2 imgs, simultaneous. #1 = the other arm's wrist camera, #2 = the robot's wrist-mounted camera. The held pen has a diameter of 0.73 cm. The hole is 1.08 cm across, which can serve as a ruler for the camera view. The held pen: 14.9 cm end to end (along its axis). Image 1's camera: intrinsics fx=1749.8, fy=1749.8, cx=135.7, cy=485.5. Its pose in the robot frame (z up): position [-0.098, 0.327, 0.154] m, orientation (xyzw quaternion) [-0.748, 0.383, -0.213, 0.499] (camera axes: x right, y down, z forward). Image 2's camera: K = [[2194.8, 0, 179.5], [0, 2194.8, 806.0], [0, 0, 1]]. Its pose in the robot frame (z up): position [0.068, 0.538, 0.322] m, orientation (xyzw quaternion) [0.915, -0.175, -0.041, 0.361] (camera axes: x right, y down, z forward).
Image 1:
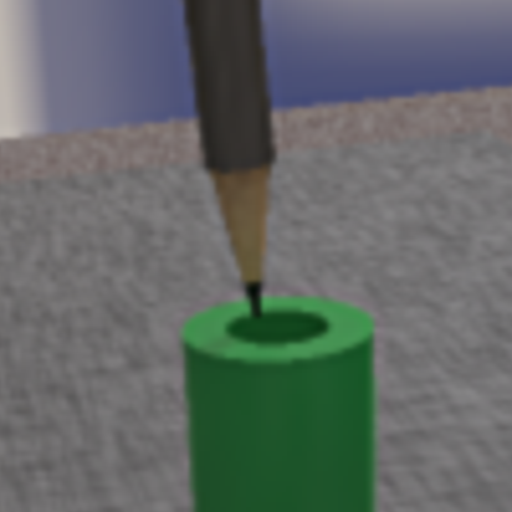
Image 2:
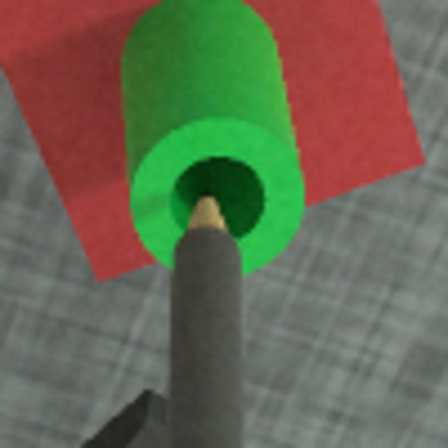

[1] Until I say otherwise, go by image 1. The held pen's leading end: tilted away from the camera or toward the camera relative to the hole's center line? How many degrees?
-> away, 1°
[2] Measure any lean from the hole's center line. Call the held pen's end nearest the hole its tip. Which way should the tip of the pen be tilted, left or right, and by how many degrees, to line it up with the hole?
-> Left, 4 degrees
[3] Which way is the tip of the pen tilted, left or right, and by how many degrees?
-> Right, 4 degrees
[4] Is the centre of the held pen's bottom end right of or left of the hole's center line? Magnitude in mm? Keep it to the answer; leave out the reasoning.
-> left, 2.1 mm
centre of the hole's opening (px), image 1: (277, 326)
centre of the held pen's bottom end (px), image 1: (256, 316)
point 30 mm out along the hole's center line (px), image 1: (268, 28)
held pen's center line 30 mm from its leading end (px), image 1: (223, 21)
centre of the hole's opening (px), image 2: (217, 201)
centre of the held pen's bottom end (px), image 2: (206, 190)
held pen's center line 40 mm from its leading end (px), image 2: (205, 371)
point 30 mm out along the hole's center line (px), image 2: (236, 340)
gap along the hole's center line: 0.9 mm
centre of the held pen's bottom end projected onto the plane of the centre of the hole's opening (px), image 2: (206, 186)
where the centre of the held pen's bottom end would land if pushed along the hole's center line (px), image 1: (257, 325)
